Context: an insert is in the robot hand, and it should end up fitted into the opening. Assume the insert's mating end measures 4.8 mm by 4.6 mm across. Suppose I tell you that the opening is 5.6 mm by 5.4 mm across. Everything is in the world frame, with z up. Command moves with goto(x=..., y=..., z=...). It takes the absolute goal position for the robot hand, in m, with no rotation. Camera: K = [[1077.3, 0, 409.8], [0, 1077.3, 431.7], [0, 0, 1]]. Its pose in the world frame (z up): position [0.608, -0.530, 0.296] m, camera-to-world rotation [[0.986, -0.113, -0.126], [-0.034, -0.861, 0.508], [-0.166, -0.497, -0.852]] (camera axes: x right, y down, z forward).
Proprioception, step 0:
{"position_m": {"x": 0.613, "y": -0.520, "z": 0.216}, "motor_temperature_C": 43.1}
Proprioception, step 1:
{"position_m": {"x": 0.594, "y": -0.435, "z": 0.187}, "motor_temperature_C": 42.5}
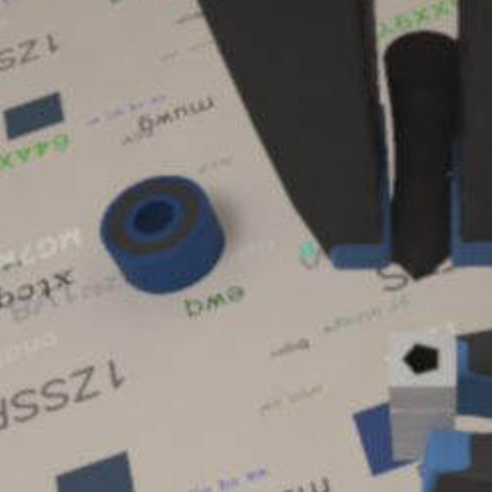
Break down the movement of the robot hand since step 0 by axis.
{"x": -0.019, "y": 0.085, "z": -0.029}

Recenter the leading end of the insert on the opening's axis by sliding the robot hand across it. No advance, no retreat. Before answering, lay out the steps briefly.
Now at {"x": 0.594, "y": -0.435, "z": 0.187}
Move by {"x": 0.000, "y": -0.004, "z": 0.000}
x: 0.594 + 0.000 = 0.594
y: -0.435 - 0.004 = -0.439
z: 0.187 + 0.000 = 0.187
Answer: goto(x=0.594, y=-0.439, z=0.187)

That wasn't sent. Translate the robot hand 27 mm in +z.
goto(x=0.594, y=-0.435, z=0.214)

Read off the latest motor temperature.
42.5 C
